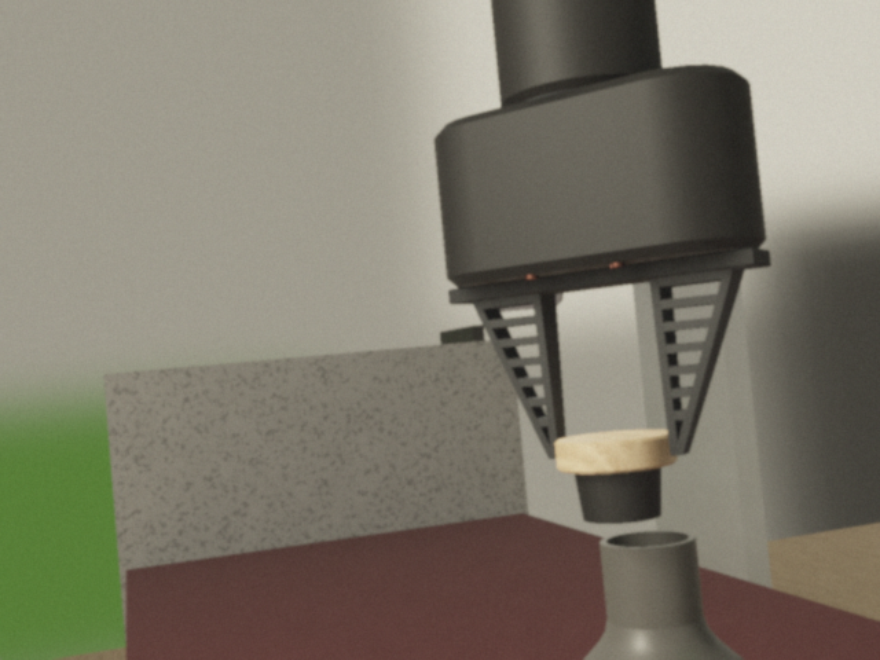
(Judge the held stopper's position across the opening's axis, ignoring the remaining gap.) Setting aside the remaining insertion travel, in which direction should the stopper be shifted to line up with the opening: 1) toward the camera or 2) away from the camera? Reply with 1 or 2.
2
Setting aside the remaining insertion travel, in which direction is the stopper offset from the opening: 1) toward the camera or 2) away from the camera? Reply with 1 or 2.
1
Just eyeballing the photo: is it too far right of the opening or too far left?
It's too far left.
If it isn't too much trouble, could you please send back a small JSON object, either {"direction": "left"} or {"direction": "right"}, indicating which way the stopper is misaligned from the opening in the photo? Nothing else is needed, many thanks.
{"direction": "left"}
